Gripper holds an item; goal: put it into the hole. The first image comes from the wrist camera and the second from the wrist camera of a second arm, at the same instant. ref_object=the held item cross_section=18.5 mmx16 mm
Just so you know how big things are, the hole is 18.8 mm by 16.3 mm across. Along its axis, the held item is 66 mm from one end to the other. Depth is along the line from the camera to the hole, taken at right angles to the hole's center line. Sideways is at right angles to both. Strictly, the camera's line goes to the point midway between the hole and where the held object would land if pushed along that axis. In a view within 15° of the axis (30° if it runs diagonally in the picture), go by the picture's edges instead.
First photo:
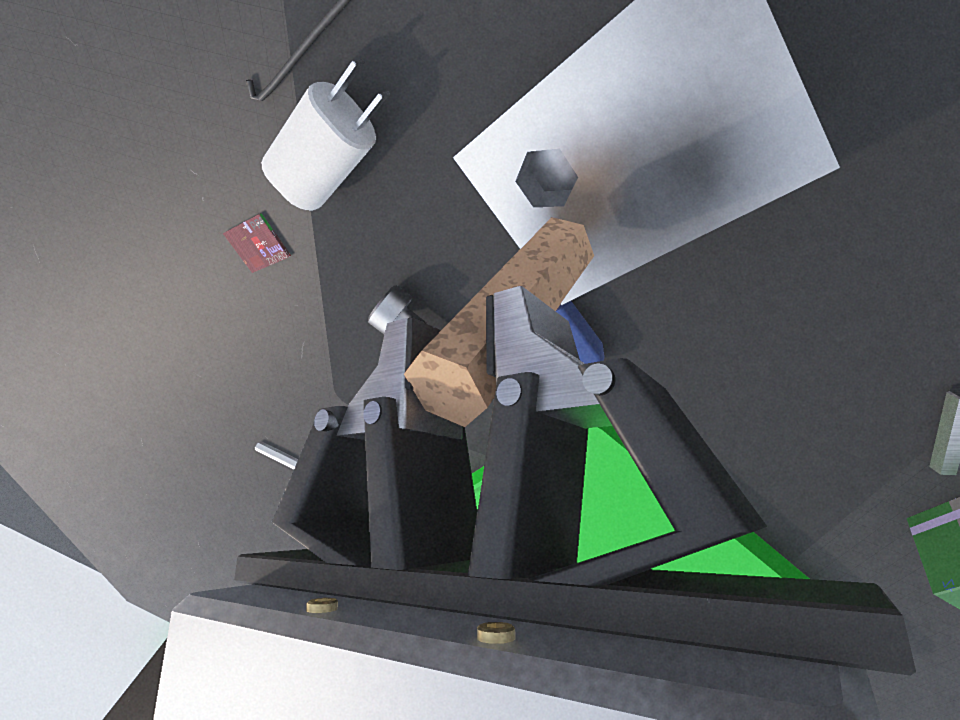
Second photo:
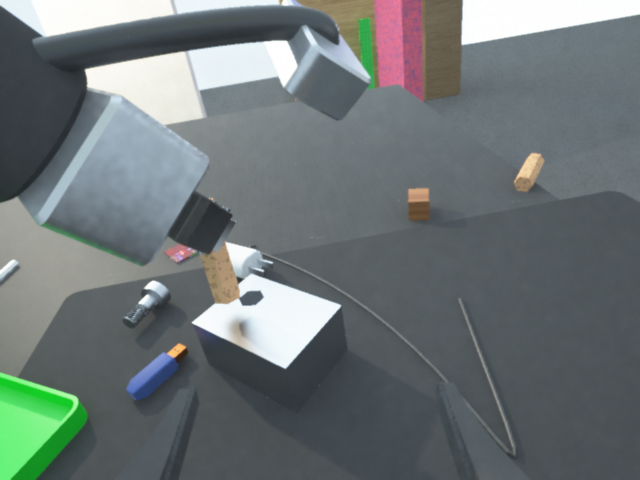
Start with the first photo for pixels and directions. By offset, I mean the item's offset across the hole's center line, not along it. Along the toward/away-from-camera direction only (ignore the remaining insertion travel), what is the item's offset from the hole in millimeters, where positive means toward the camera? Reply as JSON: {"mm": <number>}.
{"mm": -9}
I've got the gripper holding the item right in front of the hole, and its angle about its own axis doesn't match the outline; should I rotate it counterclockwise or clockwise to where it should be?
Rotate it 13° counterclockwise.
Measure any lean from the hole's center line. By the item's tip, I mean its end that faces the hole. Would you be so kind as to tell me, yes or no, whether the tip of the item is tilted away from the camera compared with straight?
No
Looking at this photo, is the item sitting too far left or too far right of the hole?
It's sitting too far right.
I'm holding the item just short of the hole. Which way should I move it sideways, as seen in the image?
Left.
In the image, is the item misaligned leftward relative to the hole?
No
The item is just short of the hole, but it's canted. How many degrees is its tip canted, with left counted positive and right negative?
-7°
